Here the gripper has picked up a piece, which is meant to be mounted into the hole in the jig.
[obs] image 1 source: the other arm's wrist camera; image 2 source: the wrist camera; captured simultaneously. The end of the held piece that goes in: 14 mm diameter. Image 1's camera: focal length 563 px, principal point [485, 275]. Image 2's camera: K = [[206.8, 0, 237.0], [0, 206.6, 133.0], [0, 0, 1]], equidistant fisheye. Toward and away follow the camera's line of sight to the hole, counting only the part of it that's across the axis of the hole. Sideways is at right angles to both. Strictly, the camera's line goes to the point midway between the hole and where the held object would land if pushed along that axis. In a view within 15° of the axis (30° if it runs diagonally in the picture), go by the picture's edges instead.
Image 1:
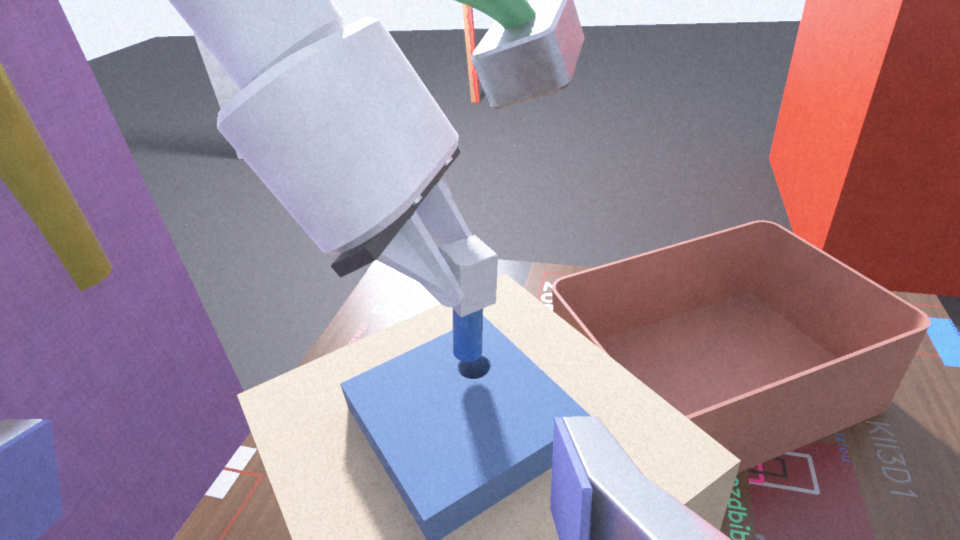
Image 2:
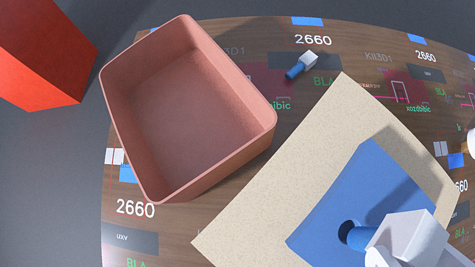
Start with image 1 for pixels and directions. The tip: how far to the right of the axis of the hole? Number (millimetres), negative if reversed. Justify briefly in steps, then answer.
Tip at [467, 353], hole at [474, 366]
Gap along the axis ≈ 8.4 mm
Pushed straight in, it lands at [469, 366]
Its miss has a component of 4.9 px to the left
Scale that way ≈ 2.04 px/mm
Offset = 4.9 / 2.04 = 2.4 mm
So: -2.4
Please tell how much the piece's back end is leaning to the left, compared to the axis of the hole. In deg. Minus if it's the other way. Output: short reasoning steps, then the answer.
Tip at [467, 353]
50 mm back along its center line: [467, 269]
If it were straight, that would be at [456, 269]
The difference has a component of 11.3 px to the right
At about 2.33 px/mm, that's 11.3 / 2.33 = 4.8 mm
Its back end leans asin(4.8 / 50) = 6° that way, so its tip points to the left
So: -6
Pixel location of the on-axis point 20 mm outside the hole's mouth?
[470, 336]
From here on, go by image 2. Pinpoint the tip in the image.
[356, 237]
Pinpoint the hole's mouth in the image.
[349, 231]
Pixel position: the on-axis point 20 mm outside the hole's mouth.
[365, 237]
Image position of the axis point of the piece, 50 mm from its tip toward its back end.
[411, 244]
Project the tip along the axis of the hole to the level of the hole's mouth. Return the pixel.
[350, 235]
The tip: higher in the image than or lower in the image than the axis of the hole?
Lower
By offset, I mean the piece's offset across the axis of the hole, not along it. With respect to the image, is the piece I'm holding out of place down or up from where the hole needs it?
down
